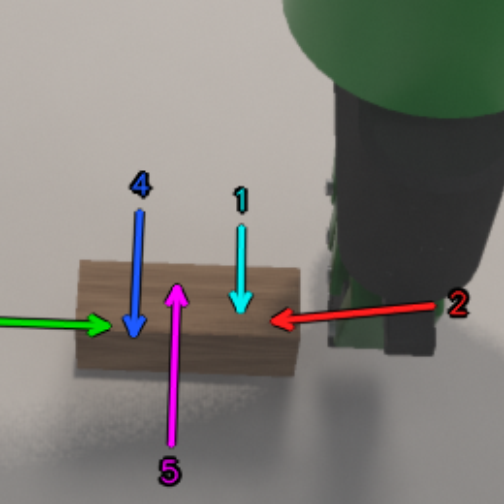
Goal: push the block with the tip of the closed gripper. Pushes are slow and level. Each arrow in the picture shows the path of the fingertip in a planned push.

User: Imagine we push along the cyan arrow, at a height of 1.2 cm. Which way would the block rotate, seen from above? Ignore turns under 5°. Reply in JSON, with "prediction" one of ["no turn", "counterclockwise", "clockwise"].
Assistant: {"prediction": "clockwise"}
